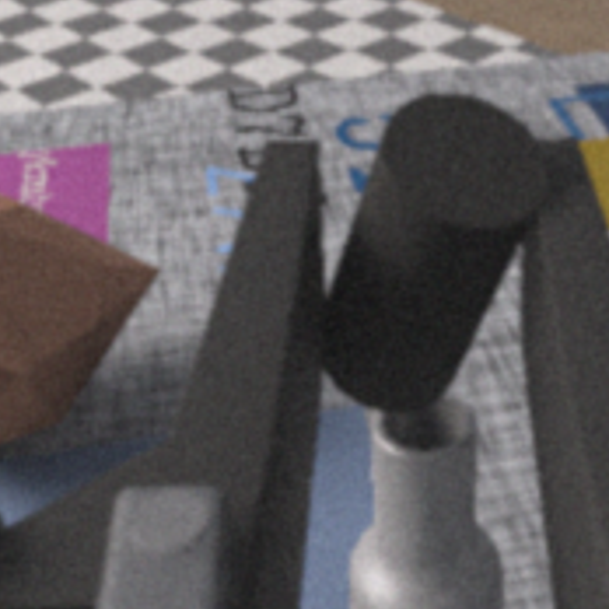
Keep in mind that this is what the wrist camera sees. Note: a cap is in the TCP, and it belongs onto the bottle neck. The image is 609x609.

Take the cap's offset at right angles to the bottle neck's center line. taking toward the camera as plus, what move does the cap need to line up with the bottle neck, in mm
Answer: +1.1 mm
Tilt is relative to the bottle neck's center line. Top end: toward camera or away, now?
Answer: toward
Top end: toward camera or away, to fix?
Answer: away
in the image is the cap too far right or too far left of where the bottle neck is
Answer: too far left
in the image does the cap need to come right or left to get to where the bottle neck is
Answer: right
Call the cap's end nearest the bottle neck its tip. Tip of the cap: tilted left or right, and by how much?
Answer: Left by 14°
